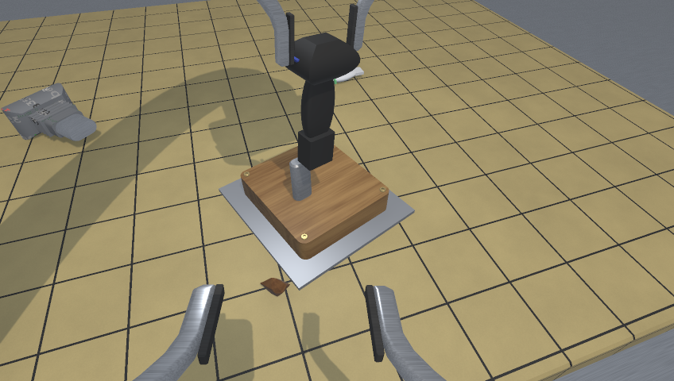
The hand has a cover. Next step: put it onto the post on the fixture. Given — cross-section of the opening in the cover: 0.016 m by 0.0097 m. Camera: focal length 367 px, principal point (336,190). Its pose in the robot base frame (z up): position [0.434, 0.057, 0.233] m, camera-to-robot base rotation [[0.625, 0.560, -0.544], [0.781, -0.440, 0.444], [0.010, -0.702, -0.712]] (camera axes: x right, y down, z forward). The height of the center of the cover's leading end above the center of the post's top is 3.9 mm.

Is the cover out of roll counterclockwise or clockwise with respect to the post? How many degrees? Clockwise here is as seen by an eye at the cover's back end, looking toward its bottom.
Counterclockwise, 1.9°

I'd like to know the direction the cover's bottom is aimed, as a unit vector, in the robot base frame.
[-0.01, -0.08, -1.00]

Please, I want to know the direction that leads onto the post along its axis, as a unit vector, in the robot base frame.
[0.00, 0.00, -1.00]

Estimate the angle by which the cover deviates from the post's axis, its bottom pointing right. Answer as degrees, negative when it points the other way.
-4.3

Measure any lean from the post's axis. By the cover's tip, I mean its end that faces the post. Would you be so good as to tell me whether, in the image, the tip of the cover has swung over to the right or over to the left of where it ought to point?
It has swung 4.3° over to the left.

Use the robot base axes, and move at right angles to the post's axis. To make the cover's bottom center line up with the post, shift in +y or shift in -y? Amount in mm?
-y, 6.1 mm

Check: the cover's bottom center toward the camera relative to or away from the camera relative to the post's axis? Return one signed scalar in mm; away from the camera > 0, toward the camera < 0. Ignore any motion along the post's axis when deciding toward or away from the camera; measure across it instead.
-5.9

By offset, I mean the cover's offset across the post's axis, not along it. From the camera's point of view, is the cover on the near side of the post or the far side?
The near side.

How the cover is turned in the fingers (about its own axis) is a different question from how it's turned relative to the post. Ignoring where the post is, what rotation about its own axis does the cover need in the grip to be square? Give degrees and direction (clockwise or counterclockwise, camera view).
5.4° clockwise

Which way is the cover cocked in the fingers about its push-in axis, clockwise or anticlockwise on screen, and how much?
anticlockwise, 5.4°

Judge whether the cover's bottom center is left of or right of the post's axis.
Right

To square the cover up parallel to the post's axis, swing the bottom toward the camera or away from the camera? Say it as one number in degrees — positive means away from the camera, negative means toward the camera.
2.3
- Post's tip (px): (299,160)
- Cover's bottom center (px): (315,160)
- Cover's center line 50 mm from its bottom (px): (318,95)
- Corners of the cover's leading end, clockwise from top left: (297,160), (320,150), (333,160), (309,171)
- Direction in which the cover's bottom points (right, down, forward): [-0.08, 0.73, 0.68]
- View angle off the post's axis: 49.5°
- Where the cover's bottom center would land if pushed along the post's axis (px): (315,164)
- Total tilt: 4.9°
